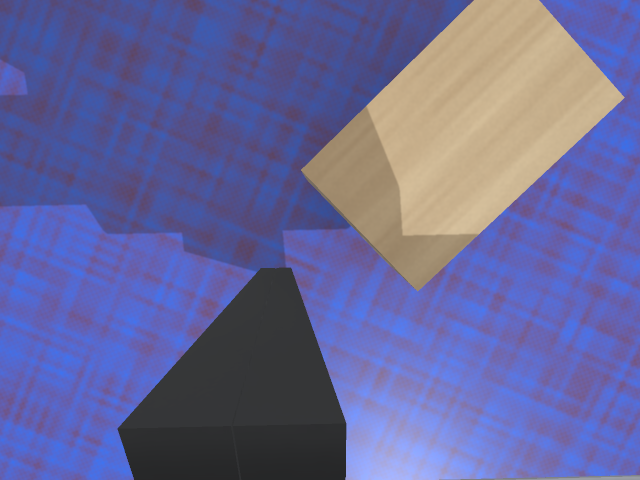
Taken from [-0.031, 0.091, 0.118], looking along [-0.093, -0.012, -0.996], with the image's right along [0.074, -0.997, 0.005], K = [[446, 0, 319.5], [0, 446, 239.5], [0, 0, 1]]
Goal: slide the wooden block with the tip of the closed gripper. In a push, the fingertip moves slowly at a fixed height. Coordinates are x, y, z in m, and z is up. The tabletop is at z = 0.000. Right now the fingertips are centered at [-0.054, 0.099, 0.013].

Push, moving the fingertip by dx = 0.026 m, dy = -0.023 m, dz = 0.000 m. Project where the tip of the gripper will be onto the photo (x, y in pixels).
[385, 188]

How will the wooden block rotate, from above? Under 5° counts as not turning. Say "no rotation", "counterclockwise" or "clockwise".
no rotation
